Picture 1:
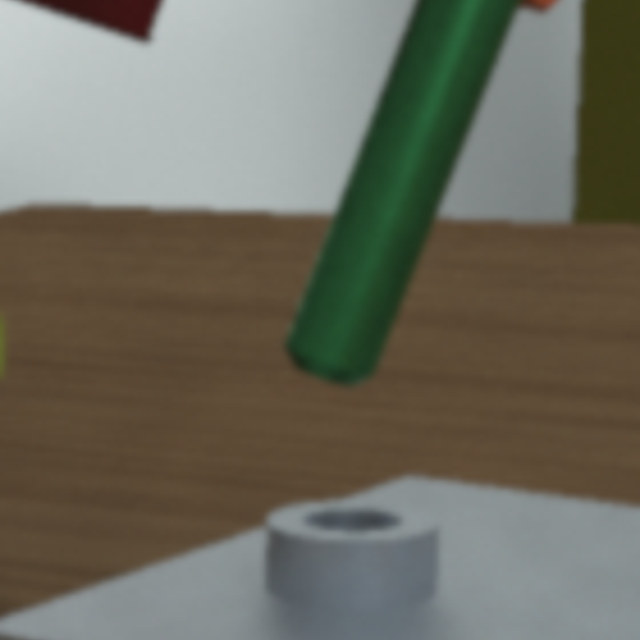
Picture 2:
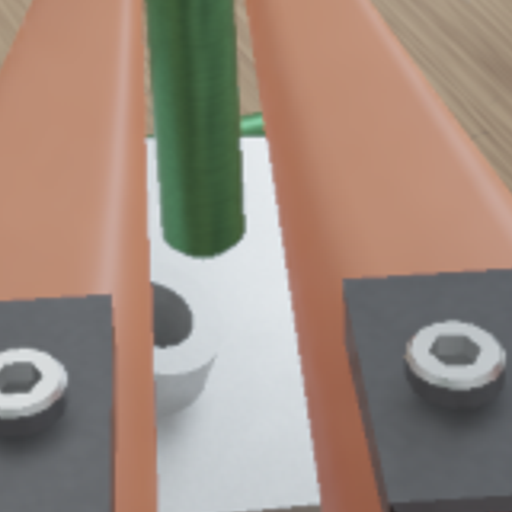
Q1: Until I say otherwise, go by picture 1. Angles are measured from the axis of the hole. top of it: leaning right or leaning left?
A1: right
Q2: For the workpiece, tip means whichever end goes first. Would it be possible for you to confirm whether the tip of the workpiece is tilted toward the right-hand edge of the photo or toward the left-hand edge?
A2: It is tilted toward the left-hand edge.
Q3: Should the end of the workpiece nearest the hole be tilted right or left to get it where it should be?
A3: right
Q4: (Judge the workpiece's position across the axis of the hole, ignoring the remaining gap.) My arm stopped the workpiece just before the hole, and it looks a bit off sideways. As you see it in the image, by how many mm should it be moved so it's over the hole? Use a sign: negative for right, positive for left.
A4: -3 mm
